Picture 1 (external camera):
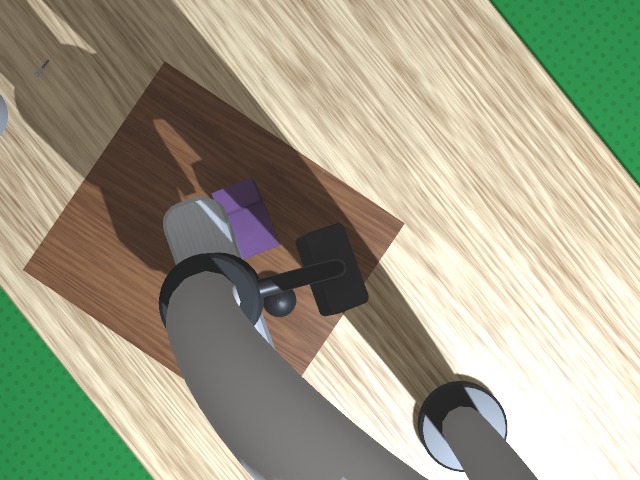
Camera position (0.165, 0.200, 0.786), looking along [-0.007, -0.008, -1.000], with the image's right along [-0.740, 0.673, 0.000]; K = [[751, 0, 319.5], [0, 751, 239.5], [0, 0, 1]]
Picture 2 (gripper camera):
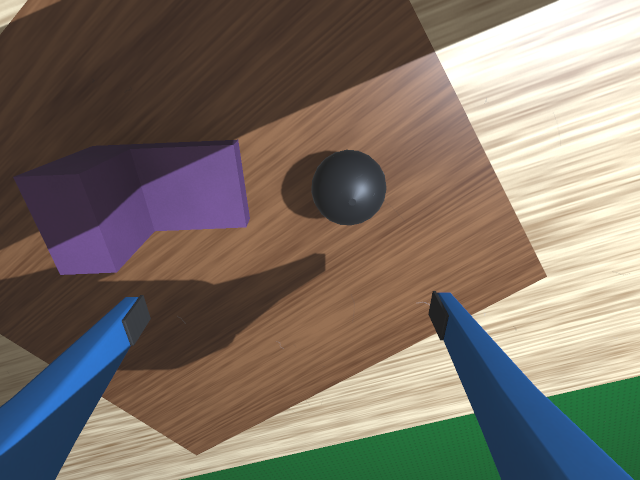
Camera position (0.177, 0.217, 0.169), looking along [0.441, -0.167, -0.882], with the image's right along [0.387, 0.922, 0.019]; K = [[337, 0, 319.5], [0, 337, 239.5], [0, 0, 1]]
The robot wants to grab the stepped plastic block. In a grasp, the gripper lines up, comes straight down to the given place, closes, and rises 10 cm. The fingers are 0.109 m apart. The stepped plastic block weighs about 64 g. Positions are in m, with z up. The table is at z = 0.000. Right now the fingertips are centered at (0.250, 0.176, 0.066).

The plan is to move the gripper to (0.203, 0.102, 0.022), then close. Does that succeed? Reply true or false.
true

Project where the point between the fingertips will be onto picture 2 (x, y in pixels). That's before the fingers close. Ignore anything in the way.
(112, 225)

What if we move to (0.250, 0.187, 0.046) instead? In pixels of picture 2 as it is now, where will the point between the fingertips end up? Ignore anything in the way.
(315, 268)

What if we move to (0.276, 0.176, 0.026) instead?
(315, 293)
